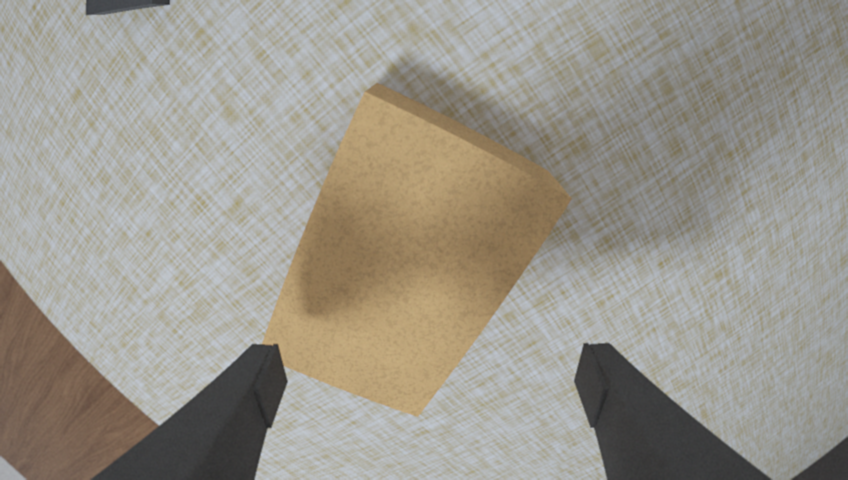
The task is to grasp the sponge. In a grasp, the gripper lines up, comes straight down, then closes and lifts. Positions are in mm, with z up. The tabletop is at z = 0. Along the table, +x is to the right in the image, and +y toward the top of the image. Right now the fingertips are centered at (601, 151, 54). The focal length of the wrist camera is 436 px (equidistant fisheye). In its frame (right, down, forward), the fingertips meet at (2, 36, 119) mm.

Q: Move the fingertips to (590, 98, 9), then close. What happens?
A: It slips out as the fingers close.

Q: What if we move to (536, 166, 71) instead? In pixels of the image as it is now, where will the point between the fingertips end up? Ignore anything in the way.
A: (180, 355)

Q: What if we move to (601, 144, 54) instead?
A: (430, 385)

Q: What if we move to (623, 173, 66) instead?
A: (527, 332)

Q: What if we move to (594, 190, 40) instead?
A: (407, 222)

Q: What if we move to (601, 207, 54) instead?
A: (432, 176)

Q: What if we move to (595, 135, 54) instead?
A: (412, 406)

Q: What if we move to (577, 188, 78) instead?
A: (309, 306)
